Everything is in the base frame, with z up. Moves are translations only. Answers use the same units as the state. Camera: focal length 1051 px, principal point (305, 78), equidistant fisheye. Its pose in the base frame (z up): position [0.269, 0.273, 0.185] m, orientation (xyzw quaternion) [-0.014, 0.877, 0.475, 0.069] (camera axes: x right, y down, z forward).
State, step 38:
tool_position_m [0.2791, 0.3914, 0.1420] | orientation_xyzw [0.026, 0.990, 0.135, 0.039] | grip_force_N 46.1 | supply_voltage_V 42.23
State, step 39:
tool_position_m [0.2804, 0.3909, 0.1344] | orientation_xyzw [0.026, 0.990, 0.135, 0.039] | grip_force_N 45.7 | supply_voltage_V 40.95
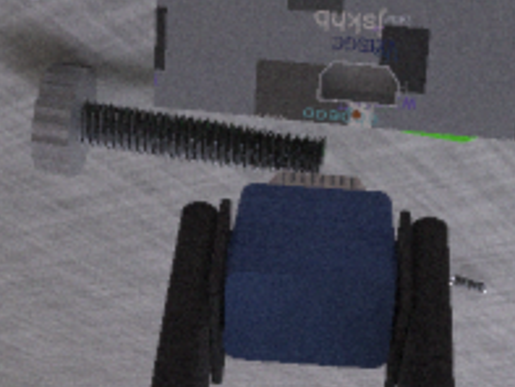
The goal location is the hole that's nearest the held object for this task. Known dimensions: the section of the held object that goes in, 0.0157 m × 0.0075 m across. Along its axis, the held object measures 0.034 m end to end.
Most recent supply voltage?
40.95 V
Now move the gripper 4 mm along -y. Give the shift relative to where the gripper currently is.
[0.0000, -0.0040, 0.0000]
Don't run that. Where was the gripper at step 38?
[0.2791, 0.3914, 0.1420]
